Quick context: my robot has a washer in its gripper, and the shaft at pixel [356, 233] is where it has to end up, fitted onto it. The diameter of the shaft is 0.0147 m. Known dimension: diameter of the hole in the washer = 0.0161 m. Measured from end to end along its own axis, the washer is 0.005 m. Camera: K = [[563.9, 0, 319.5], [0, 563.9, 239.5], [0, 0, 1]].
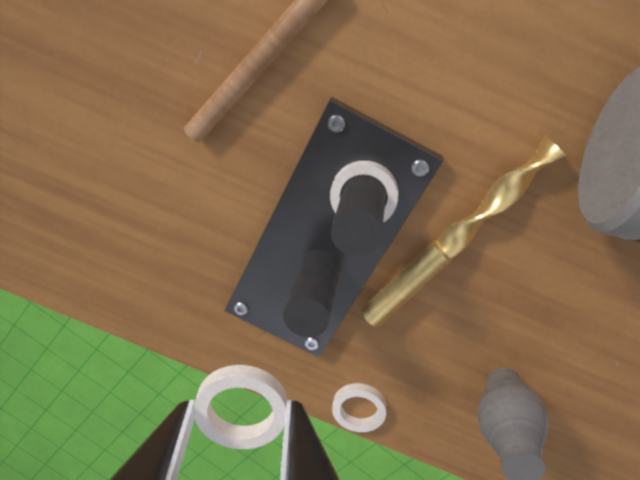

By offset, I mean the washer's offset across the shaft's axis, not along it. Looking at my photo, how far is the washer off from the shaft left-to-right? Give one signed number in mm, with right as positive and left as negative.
-15.7 mm
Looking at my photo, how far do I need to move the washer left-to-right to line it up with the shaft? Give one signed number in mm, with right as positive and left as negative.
+15.7 mm
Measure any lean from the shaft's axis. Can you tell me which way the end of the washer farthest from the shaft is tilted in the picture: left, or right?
Right
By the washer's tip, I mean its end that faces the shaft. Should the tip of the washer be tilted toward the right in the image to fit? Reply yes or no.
yes
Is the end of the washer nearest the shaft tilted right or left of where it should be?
left
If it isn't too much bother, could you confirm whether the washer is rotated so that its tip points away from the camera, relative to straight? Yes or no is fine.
Yes
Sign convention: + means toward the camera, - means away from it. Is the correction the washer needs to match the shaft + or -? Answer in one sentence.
The correction is +.
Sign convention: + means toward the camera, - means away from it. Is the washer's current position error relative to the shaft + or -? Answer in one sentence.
The error is -.
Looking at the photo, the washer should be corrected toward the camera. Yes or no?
Yes
